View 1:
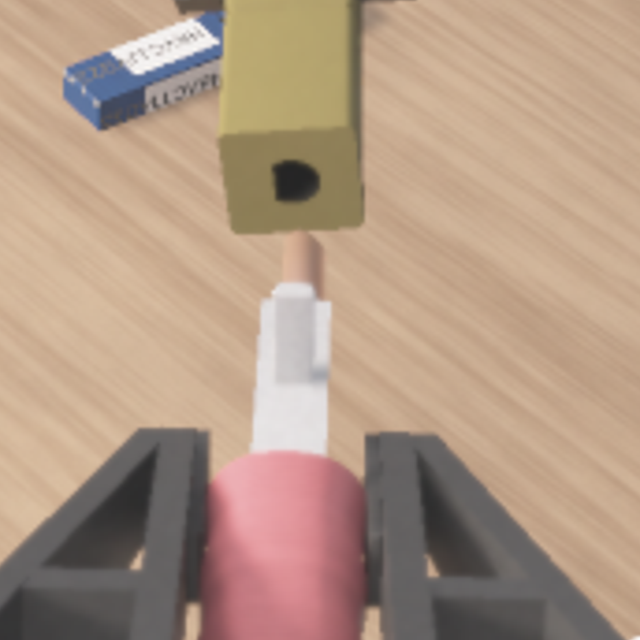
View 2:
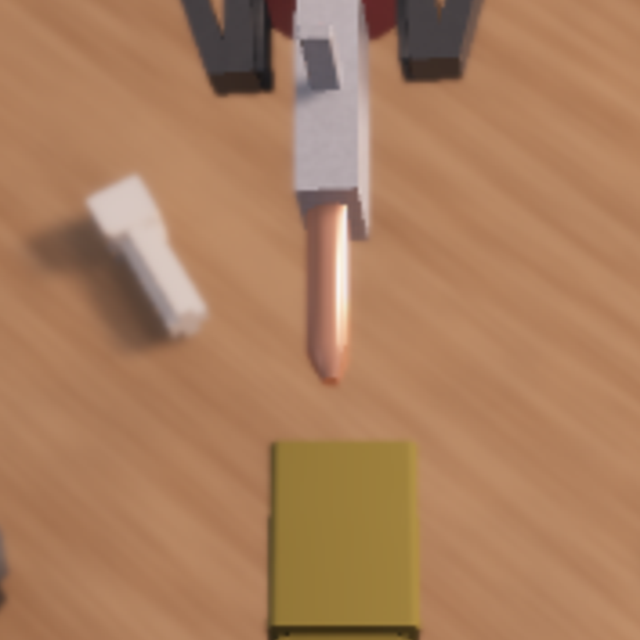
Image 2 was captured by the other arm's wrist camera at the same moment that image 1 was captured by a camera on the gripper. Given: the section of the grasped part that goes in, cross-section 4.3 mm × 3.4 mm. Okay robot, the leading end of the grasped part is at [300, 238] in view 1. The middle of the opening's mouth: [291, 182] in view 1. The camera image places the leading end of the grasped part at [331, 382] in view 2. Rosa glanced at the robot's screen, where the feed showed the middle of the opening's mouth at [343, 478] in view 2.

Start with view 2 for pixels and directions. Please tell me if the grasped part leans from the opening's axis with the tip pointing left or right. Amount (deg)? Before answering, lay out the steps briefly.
Tip at [331, 382]
30 mm back along its center line: [332, 59]
If it were straight, that would be at [332, 91]
The difference has a component of 0.1 px right
At about 11.7 px/mm, that's 0.1 / 11.7 = 0.0 mm
Its rear end leans asin(0.0 / 30) = 0° that way
Answer: 0°
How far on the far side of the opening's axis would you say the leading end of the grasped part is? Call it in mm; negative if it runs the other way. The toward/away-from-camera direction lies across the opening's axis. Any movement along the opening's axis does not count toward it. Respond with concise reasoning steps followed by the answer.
View 2: tip at [331, 382], opening at [343, 478]
View 1: tip at [300, 238], opening at [291, 182]
Let g be the gap along the axis, d the offset away from view 2's camera, and s the offset to the right in view 2
s ≈ -1.0 mm
In view 2 it looks 7.8 mm out along the axis: 0.86 g - 0.51 d = 7.8
In view 1 it looks 4.6 mm out along the axis: 0.66 g + 0.74 d + 0.08 s = 4.6
Solving: g = 8.4 mm, d = -1.2 mm
Answer: -1.2
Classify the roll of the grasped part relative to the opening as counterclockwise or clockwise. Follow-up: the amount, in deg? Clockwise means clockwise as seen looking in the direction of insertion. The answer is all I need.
clockwise, 6°
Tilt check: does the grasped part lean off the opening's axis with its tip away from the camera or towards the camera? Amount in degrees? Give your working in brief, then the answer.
Tip at [331, 382]
30 mm back along its center line: [332, 59]
If it were straight, that would be at [332, 91]
The difference has a component of 35.1 px towards the camera
At about 7.57 px/mm, that's 35.1 / 7.57 = 4.6 mm
Its rear end leans asin(4.6 / 30) = 9° that way, so its tip points away from the camera
Answer: away, 9°
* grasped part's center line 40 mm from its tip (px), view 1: [284, 566]
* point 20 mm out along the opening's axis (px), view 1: [287, 352]
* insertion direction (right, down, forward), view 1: [0.01, -0.68, 0.73]
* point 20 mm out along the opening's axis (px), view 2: [343, 272]
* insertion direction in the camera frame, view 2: [0.00, 0.86, -0.50]
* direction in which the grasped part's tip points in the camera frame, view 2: [0.00, 0.93, -0.36]
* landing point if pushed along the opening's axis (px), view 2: [331, 470]
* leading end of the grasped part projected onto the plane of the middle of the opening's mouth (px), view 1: [301, 170]
